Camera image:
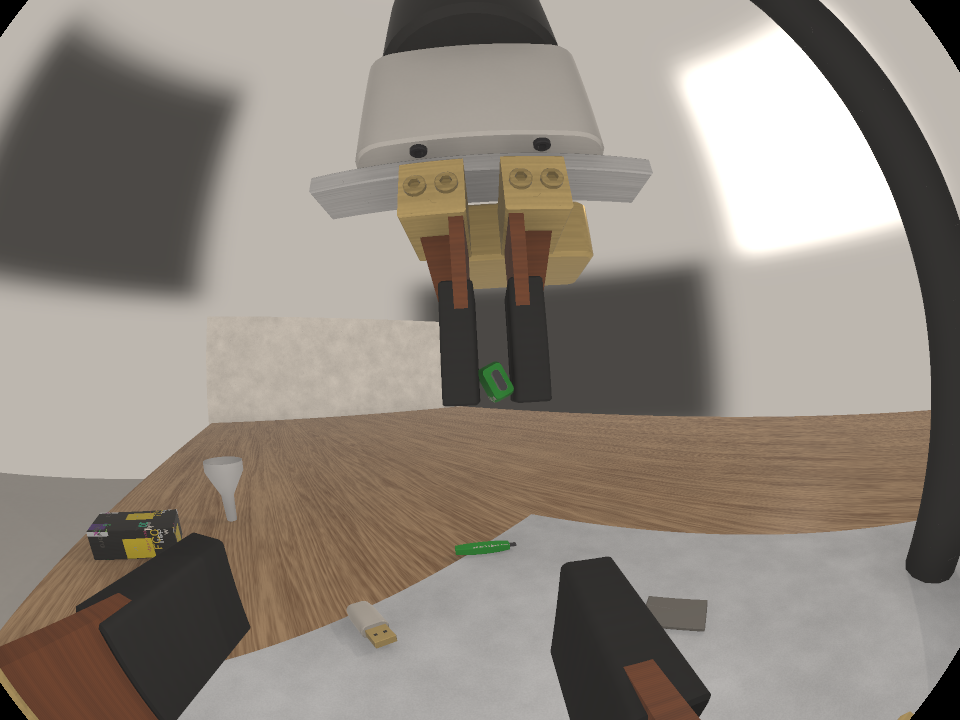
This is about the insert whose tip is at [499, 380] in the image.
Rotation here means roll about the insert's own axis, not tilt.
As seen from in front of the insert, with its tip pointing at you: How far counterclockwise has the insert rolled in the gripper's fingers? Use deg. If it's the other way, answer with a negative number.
26.0
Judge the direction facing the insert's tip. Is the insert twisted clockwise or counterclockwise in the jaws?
Counterclockwise
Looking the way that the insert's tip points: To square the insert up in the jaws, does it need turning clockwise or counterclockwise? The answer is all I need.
Counterclockwise
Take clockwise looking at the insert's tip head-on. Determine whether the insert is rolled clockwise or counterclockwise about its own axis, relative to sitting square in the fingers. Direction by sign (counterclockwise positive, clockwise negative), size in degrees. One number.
26.0
